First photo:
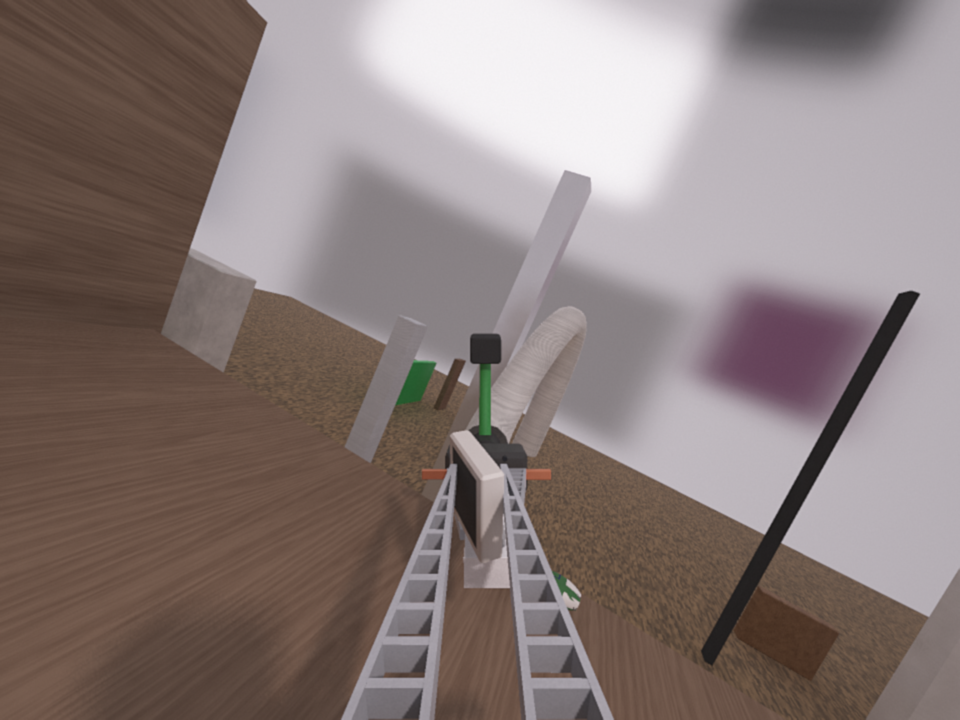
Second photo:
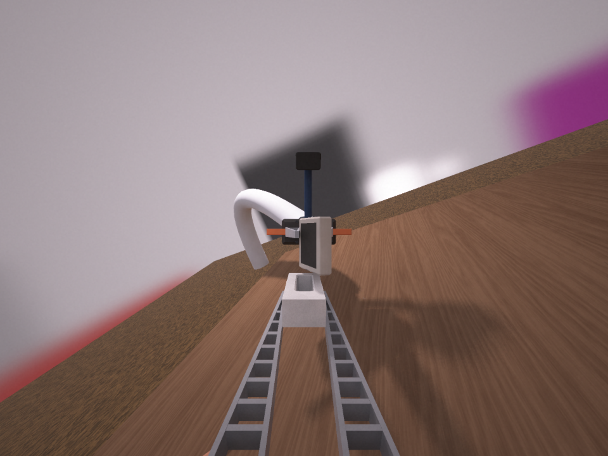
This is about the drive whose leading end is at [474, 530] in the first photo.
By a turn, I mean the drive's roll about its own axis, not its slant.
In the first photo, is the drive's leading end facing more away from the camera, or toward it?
away

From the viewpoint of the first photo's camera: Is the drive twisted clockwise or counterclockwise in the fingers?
counterclockwise

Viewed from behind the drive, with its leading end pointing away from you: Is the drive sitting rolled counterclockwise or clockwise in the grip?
counterclockwise

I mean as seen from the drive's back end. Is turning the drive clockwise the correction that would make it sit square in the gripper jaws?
yes

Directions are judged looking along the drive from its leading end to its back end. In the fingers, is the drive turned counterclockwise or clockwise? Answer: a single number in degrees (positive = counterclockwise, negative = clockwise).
-22.1
